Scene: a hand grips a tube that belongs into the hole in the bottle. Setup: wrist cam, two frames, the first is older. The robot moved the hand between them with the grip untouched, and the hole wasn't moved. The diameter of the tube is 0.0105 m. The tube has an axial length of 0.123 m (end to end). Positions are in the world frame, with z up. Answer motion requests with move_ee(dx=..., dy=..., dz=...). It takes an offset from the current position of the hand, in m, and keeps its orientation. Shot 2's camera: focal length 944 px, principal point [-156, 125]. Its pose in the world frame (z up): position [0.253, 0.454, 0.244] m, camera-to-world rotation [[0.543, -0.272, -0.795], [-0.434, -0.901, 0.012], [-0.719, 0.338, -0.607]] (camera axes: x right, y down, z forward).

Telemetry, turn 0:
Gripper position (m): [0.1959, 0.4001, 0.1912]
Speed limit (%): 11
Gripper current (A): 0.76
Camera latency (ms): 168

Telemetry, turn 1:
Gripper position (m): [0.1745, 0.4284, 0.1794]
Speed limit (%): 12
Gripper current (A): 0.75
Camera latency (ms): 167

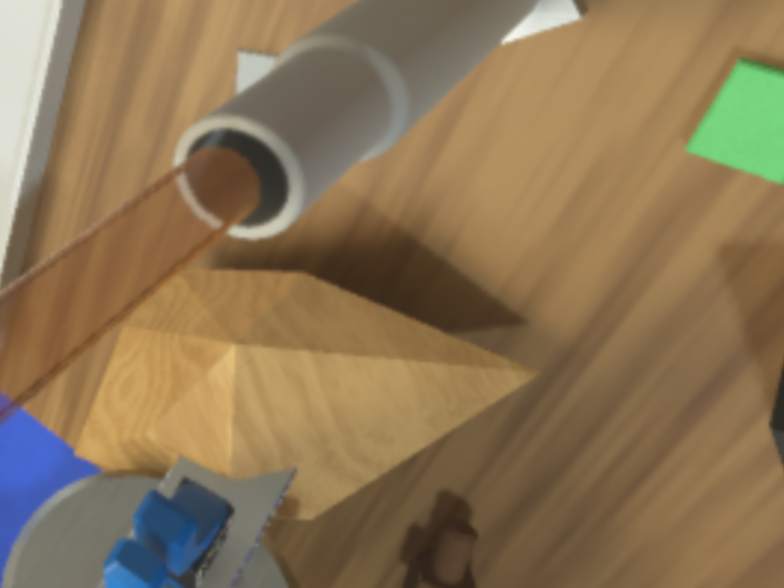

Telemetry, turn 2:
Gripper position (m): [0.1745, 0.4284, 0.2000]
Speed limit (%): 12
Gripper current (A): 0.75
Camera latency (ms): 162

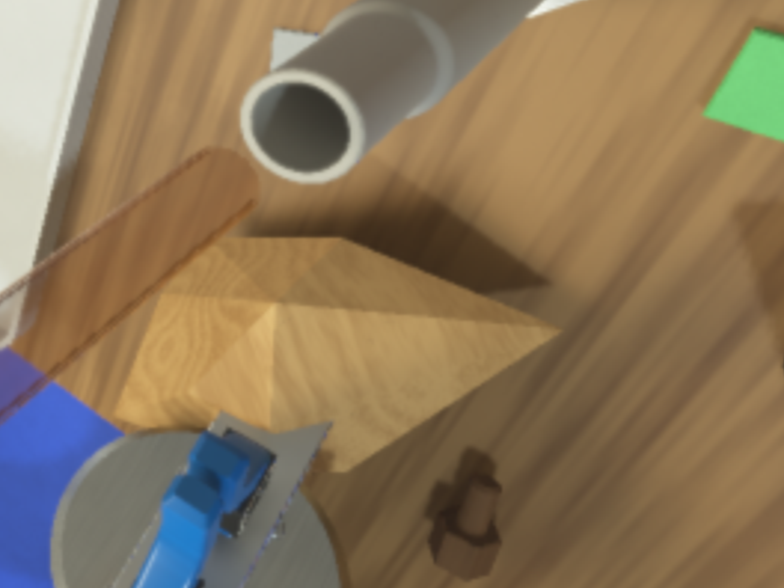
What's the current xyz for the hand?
[0.1745, 0.4284, 0.2000]
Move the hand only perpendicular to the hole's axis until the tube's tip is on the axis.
move_ee(dx=0.0002, dy=-0.0006, dz=0.0000)
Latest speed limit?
12%
